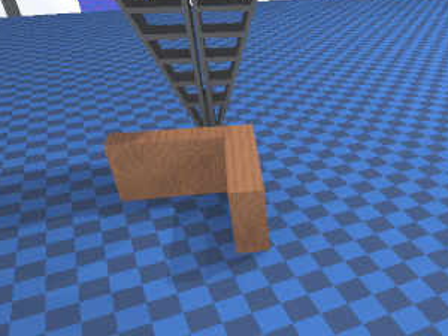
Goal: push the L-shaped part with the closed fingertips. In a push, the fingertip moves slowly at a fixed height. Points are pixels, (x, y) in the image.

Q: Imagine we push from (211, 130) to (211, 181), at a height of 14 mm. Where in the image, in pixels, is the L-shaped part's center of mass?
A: (211, 174)

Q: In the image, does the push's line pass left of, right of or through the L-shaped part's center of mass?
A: Through it

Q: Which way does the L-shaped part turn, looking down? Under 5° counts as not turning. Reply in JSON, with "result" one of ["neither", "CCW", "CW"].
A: {"result": "neither"}
